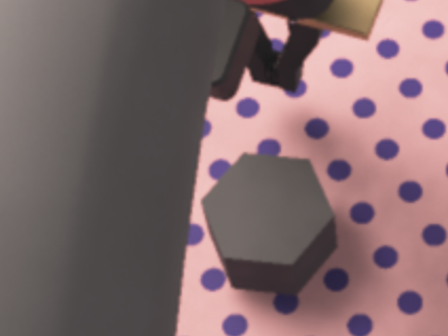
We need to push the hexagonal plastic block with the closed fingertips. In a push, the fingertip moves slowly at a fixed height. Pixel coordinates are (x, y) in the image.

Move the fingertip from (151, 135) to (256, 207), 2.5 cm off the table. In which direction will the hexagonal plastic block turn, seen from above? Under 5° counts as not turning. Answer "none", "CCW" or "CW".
none

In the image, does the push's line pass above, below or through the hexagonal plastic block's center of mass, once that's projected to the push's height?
Through it

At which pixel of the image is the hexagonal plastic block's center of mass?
(270, 224)

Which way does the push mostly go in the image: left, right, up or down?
right
